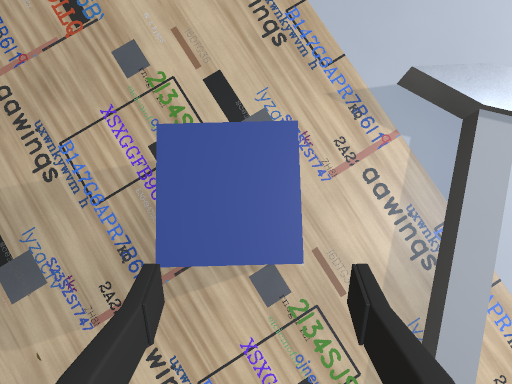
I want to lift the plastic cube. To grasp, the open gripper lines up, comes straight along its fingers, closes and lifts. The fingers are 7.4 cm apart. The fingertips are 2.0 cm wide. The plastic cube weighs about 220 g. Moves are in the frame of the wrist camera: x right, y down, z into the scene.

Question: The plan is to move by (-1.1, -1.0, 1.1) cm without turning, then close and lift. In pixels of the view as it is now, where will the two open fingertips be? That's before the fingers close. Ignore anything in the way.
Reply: (141, 254) and (316, 254)

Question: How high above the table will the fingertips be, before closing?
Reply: 6.2 cm

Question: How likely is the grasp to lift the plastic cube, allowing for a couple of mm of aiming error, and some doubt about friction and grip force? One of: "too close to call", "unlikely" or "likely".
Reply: too close to call

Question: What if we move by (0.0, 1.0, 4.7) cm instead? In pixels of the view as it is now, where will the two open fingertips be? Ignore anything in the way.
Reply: (183, 281) and (327, 281)

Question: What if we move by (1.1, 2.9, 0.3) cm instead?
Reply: (192, 352) and (375, 352)

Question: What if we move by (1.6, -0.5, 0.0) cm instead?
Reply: (203, 270) and (389, 270)

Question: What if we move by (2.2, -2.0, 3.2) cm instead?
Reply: (225, 226) and (380, 227)

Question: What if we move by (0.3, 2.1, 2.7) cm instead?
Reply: (183, 316) and (343, 316)

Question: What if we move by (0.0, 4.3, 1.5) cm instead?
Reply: (170, 374) and (341, 374)

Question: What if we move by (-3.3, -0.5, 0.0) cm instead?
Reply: (78, 270) and (265, 270)

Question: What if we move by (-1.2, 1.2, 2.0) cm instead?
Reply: (146, 300) and (313, 300)
